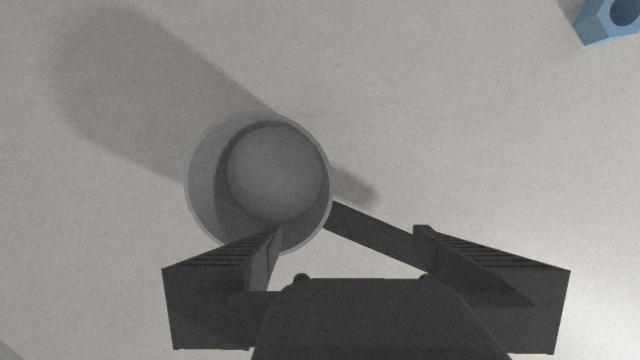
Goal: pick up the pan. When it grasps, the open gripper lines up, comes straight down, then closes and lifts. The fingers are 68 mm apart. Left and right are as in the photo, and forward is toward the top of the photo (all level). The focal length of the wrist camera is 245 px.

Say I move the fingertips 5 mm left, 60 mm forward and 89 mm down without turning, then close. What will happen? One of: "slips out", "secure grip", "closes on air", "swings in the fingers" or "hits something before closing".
hits something before closing

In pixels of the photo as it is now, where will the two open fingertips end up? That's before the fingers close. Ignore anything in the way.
(292, 124) and (374, 123)

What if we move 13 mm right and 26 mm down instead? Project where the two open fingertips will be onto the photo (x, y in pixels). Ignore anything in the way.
(308, 219) and (418, 219)

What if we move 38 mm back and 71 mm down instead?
(298, 244) and (379, 244)

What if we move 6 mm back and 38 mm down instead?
(291, 221) and (392, 221)

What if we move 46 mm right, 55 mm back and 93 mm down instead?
(349, 250) and (423, 250)

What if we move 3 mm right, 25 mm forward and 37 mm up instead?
(270, 215) and (462, 214)

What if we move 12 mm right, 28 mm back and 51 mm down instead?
(310, 244) and (401, 244)

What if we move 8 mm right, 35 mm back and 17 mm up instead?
(294, 319) and (436, 320)

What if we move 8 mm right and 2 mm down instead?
(297, 235) and (426, 235)
